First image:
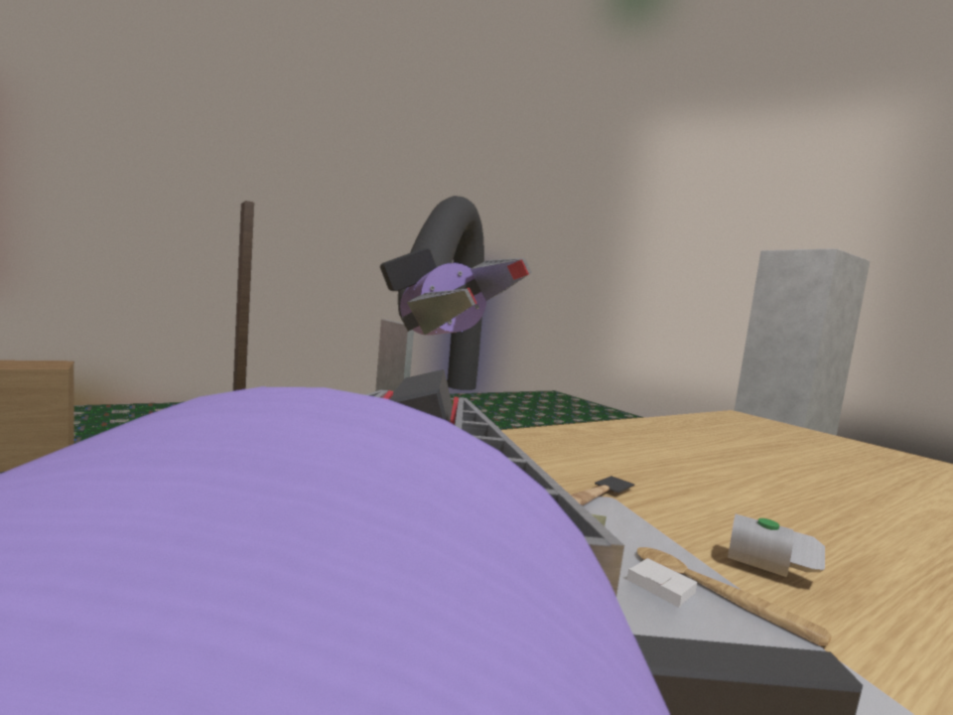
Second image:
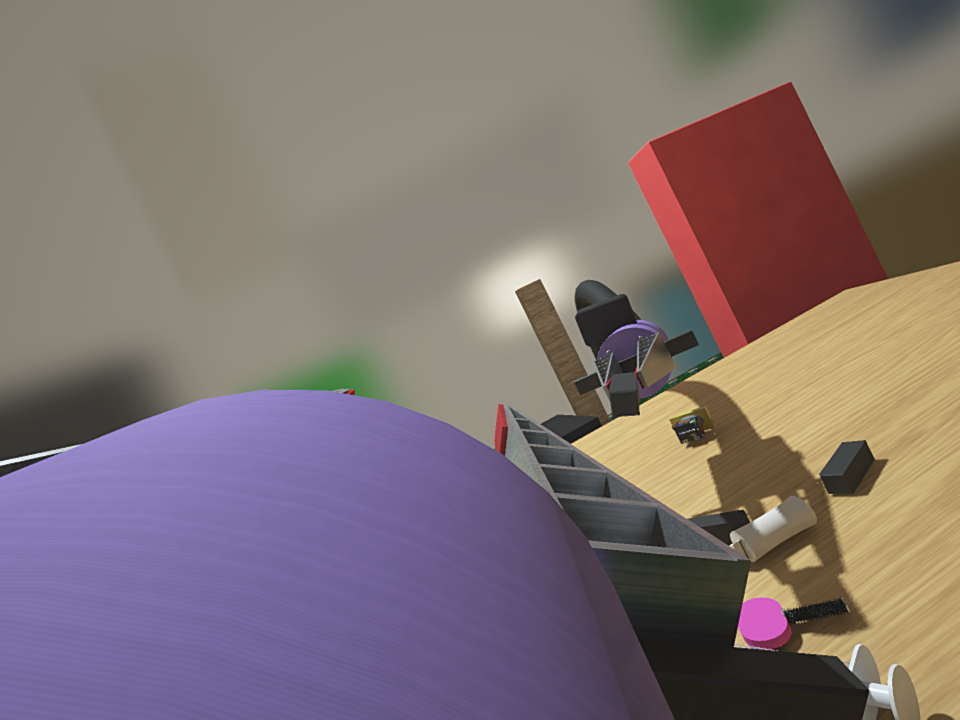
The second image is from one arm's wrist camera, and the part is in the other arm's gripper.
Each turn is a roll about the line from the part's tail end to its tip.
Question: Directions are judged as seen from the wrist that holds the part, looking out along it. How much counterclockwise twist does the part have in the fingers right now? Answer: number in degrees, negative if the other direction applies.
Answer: 18
